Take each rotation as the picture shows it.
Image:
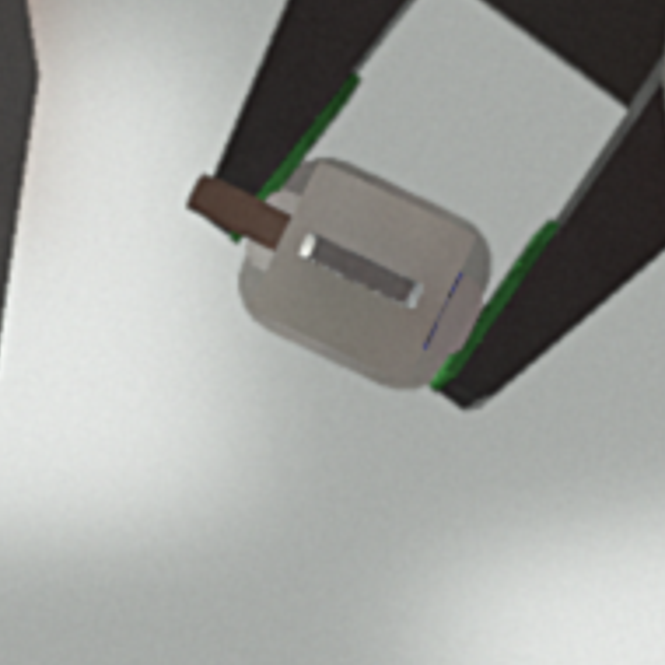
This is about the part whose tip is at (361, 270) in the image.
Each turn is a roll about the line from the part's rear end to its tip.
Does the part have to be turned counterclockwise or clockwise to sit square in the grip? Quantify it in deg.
Clockwise, 11°
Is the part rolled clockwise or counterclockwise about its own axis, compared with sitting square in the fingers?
Counterclockwise
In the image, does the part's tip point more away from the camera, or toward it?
Toward
